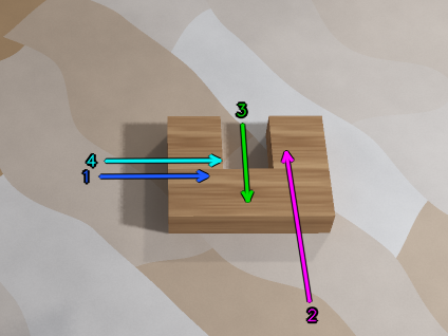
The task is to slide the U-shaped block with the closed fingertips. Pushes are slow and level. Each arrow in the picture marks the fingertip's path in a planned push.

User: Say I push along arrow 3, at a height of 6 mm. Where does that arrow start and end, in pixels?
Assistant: From [242, 124] to [247, 200]

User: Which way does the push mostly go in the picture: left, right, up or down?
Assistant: down

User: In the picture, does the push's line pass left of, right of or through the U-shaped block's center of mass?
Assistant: Through it

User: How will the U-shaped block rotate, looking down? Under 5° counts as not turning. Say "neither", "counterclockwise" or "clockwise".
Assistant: neither
